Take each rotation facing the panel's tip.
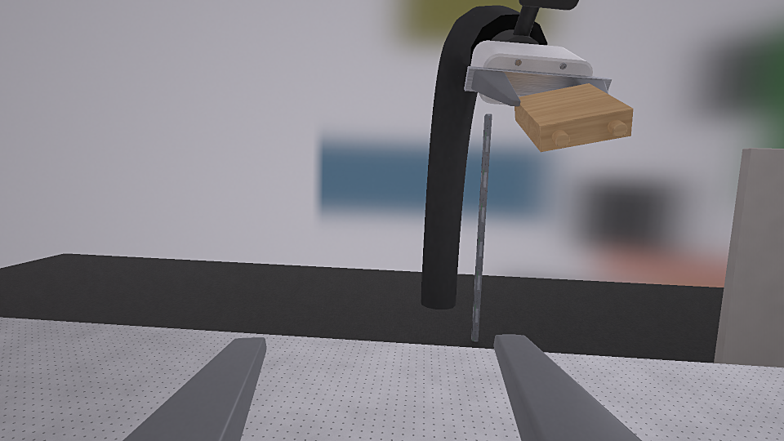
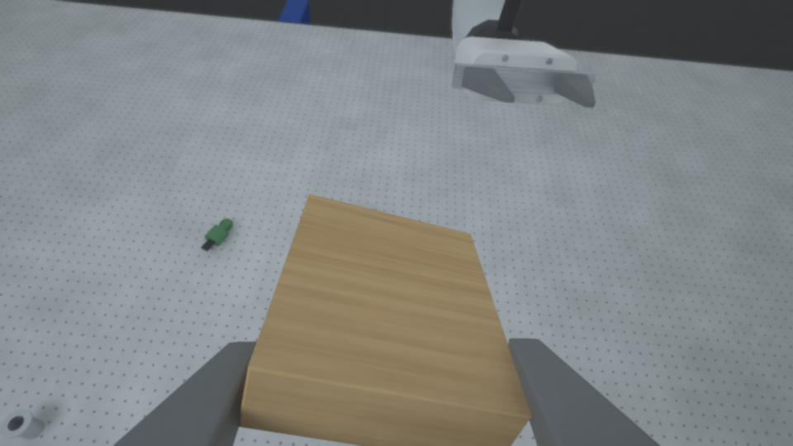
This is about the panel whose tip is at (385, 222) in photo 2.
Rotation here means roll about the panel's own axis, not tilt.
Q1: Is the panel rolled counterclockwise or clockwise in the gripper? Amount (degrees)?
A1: 16° counterclockwise

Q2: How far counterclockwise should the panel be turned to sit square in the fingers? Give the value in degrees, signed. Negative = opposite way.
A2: -16
